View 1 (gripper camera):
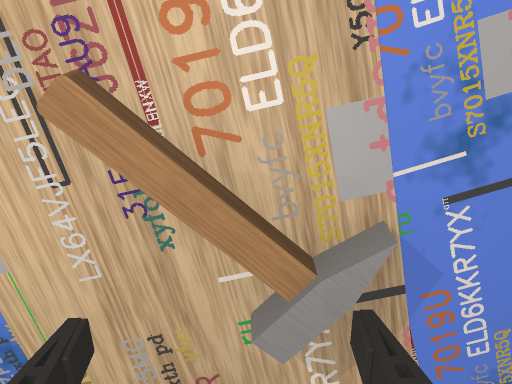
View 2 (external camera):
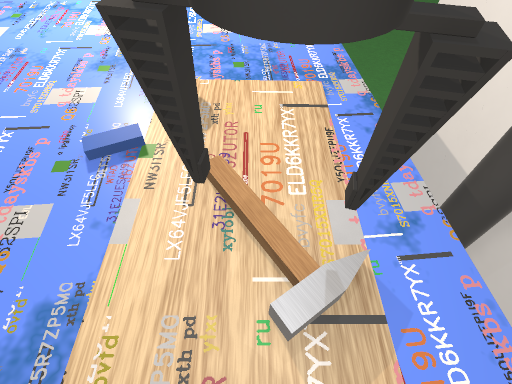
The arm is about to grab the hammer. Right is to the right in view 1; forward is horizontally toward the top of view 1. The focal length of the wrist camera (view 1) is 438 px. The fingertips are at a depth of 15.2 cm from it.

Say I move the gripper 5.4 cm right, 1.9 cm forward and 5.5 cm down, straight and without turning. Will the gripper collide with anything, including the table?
No.

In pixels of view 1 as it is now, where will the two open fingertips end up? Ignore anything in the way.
(245, 212) and (445, 207)

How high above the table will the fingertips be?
2.2 cm

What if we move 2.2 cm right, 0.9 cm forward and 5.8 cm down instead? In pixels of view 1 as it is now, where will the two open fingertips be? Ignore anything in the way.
(177, 231) and (372, 226)

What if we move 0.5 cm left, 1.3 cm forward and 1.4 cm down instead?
(83, 280) and (330, 273)

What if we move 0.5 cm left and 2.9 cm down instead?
(100, 285) and (322, 279)

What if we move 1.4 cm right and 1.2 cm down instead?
(140, 311) and (382, 305)
